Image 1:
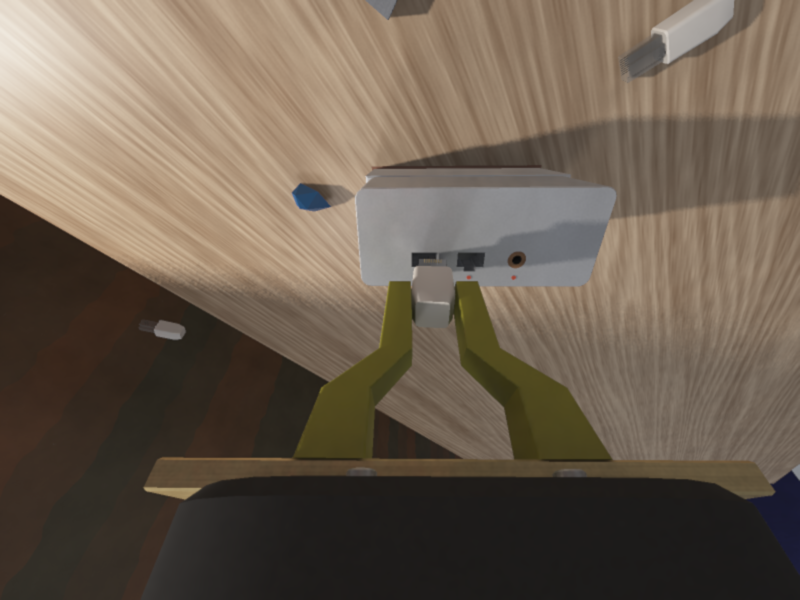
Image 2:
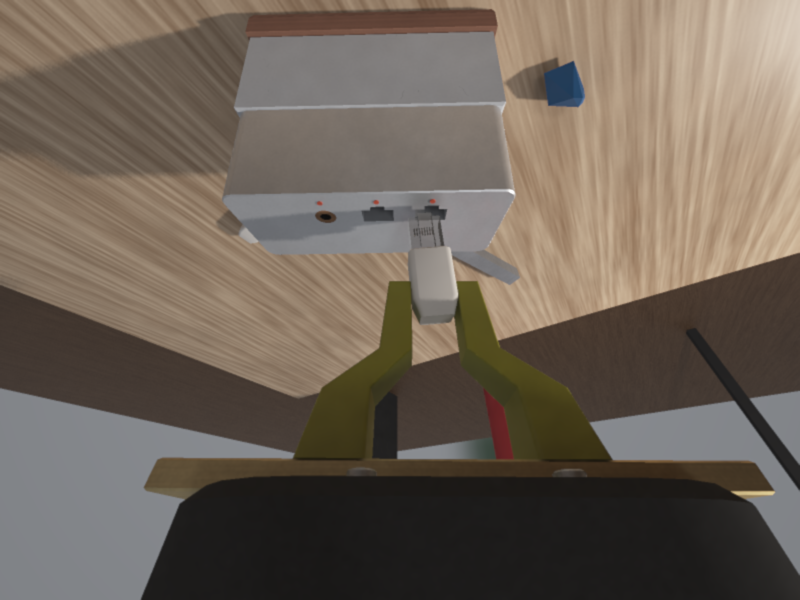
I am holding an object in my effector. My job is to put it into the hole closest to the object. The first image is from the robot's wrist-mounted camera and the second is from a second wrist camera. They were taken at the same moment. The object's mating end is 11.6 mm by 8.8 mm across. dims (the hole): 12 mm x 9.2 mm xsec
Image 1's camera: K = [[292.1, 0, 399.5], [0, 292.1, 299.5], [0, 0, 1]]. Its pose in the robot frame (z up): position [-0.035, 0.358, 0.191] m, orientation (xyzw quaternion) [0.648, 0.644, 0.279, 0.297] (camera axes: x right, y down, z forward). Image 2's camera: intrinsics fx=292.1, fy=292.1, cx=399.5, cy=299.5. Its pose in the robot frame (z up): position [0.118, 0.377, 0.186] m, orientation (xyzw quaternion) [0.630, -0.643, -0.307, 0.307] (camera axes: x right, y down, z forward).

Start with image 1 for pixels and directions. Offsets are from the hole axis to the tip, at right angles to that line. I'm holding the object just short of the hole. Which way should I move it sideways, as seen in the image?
Left.
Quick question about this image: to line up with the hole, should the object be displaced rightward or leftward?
It should be displaced leftward.
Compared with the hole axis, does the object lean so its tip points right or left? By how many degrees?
Right, 4 degrees
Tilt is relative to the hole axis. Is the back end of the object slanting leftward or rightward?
It slants leftward.
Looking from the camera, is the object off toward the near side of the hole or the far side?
Far side
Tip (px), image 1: (432, 265)
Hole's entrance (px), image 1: (425, 259)
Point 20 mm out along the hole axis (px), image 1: (427, 278)
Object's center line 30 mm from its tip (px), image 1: (432, 300)
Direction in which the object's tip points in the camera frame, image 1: [0.10, -0.51, 0.86]
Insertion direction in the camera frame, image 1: [0.03, -0.48, 0.88]
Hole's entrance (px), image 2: (430, 214)
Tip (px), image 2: (423, 221)
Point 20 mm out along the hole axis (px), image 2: (433, 261)
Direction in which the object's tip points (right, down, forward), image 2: [-0.08, -0.93, 0.36]
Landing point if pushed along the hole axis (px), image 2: (422, 212)
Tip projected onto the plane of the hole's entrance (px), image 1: (431, 262)
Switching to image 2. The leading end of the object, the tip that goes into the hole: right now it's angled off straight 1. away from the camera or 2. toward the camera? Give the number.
1
